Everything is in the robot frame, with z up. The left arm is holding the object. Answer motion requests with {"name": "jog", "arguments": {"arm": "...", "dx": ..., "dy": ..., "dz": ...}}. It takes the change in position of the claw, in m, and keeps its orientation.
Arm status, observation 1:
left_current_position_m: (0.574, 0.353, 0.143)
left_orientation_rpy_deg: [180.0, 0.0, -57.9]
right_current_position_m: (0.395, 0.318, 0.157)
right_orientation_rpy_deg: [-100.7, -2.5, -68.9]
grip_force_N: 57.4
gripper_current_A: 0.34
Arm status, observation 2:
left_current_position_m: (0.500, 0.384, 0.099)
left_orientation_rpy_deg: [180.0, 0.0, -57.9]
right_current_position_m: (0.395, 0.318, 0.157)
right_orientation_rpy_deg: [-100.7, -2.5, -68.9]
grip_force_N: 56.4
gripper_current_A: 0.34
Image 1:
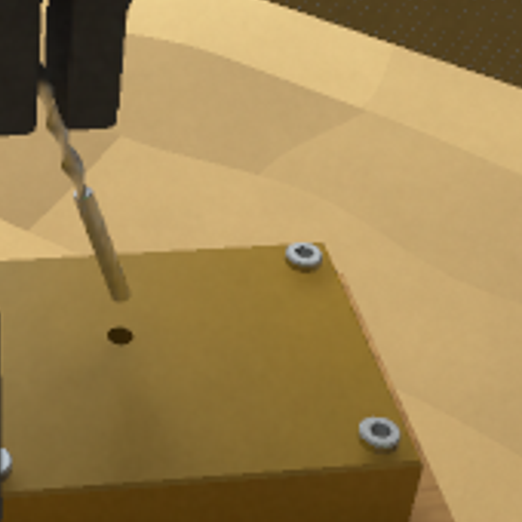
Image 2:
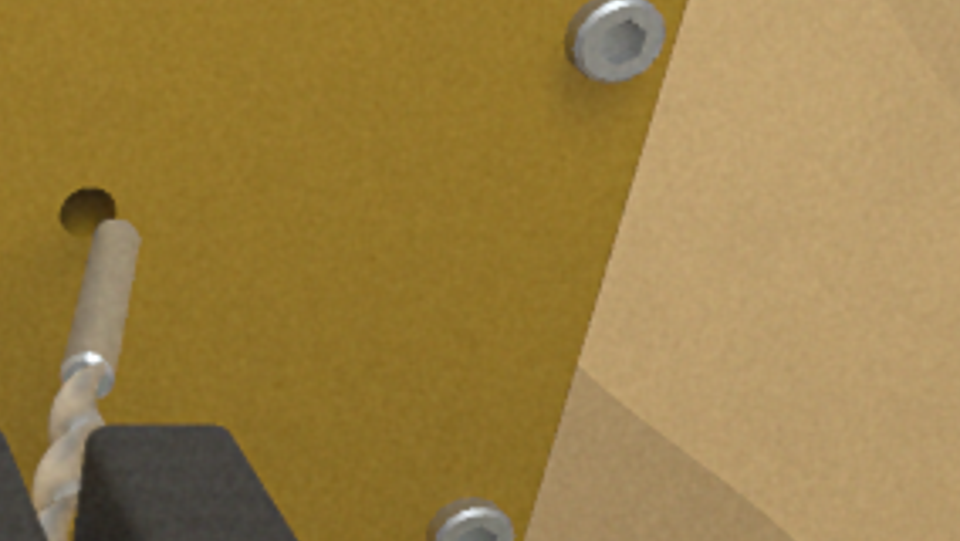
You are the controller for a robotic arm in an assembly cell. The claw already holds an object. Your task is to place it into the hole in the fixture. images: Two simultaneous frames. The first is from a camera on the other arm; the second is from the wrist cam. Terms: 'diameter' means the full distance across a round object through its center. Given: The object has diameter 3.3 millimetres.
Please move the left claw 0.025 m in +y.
{"name": "jog", "arguments": {"arm": "left", "dx": 0.000, "dy": 0.025, "dz": 0.000}}
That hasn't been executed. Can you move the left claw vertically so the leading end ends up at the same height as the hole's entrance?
{"name": "jog", "arguments": {"arm": "left", "dx": 0.000, "dy": 0.000, "dz": -0.007}}
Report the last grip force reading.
56.4 N
